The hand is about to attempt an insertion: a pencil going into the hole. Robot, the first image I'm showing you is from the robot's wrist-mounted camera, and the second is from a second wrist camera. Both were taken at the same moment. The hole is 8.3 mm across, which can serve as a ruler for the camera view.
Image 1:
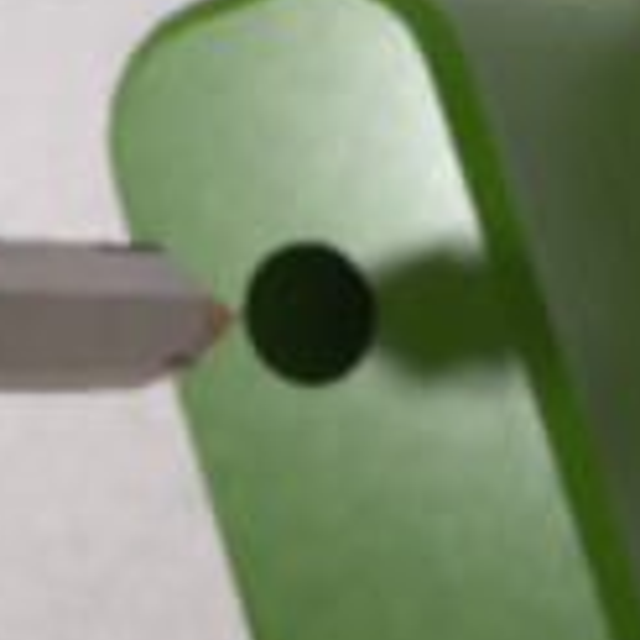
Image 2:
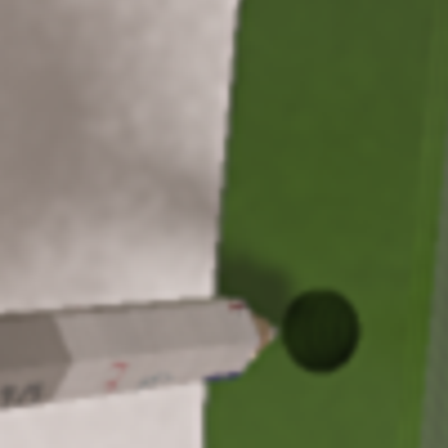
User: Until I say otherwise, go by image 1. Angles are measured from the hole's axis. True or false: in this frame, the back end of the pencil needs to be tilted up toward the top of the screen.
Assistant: False

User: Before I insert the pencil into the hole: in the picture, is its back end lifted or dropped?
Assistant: Lifted
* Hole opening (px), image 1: (309, 313)
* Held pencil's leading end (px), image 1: (231, 319)
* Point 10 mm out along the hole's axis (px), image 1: (230, 322)
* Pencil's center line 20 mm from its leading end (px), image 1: (48, 316)
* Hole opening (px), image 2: (320, 330)
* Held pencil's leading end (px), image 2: (272, 331)
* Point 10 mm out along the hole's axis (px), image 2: (272, 330)
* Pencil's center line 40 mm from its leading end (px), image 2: (37, 356)
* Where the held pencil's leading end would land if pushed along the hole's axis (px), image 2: (319, 331)
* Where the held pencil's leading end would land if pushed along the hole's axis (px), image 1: (309, 311)

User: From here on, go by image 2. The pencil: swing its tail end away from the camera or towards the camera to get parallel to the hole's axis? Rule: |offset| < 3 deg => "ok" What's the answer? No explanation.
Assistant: ok

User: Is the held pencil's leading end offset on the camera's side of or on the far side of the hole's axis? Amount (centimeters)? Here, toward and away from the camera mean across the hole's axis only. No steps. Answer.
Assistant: Far side, 0.01 cm
